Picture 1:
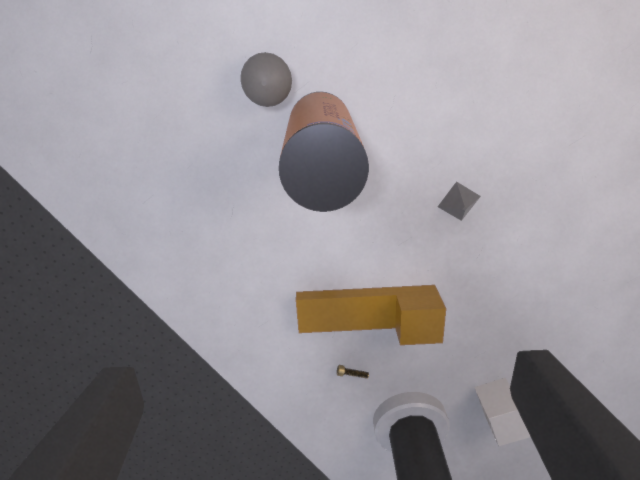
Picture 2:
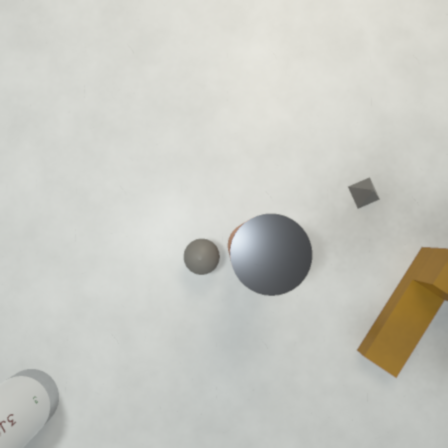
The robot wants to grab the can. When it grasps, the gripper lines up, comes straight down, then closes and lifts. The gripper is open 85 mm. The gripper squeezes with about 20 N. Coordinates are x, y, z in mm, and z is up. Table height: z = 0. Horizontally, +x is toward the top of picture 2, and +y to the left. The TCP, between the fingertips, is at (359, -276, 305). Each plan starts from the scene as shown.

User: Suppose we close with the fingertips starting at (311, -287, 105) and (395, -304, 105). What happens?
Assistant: It's held firmly, and lifts cleanly.

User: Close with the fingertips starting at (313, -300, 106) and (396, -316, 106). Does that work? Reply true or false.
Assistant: false

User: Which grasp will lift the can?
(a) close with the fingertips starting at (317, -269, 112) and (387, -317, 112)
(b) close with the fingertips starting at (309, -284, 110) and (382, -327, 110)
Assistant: (a)

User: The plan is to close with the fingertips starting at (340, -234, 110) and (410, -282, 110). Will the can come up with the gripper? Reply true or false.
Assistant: false

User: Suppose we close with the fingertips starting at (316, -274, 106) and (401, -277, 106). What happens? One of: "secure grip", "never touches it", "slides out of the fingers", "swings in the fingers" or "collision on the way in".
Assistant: secure grip

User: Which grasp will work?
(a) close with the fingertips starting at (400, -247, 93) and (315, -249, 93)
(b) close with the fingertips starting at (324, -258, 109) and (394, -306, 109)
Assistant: (b)
